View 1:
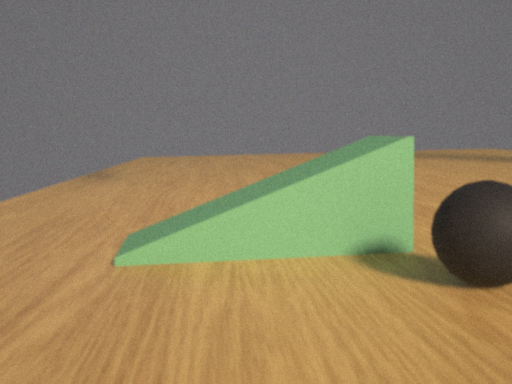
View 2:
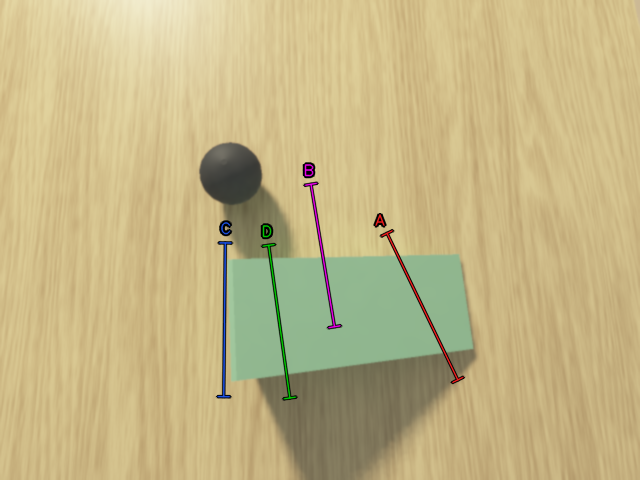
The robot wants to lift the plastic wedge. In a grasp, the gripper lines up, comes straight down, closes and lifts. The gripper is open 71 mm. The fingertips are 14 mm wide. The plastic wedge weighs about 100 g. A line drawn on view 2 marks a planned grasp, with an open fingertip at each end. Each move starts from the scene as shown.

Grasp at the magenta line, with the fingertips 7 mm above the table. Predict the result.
A finger hits the plastic wedge on the way in.

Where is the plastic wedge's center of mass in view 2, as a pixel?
(326, 311)

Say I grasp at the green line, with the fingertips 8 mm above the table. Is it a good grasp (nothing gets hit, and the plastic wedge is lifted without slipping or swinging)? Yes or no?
Yes
